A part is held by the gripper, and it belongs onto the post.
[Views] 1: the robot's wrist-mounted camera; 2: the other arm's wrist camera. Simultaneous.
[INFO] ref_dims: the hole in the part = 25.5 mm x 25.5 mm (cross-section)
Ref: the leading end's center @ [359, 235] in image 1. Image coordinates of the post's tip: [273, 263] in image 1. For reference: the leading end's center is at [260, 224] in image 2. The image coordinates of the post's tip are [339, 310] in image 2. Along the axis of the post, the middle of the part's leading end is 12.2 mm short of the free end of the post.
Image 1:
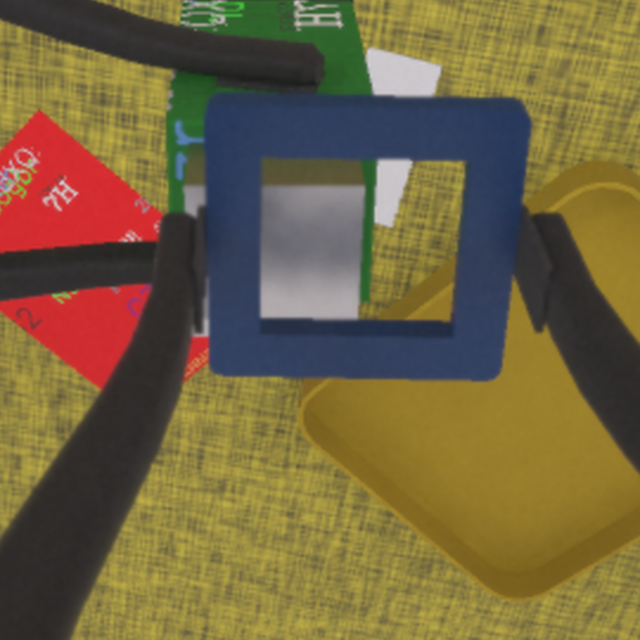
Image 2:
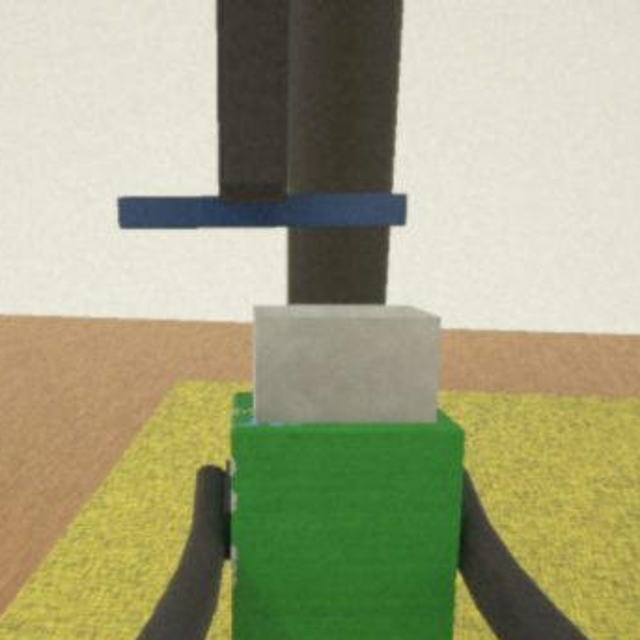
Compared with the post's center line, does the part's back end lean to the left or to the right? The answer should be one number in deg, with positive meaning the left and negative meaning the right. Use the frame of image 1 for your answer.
2
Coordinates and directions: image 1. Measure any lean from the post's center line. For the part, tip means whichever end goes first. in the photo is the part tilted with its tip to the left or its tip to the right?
right
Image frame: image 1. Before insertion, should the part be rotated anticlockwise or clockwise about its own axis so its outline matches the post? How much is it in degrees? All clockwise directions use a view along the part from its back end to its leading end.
0°
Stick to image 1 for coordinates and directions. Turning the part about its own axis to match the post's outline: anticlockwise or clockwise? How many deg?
0°
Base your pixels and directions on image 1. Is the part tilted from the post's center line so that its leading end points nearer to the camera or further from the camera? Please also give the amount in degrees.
1° further
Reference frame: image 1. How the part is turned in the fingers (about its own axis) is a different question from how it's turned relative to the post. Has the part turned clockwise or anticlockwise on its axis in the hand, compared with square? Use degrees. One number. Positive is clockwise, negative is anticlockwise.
0
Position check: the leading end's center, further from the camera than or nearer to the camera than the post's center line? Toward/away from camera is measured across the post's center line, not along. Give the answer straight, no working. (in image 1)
Nearer
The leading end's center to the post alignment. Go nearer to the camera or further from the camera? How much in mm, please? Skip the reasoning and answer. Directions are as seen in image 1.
10.2 mm further
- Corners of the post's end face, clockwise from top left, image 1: [184, 185], [364, 186], [356, 336], [188, 336]
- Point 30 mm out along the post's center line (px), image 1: [278, 388]
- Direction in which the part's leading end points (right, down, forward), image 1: [0.01, -0.49, 0.87]
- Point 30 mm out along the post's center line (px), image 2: [344, 88]
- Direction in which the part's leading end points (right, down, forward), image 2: [0.01, 0.95, 0.30]
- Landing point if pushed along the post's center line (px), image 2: [260, 305]
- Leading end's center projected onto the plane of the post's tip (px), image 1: [352, 192]
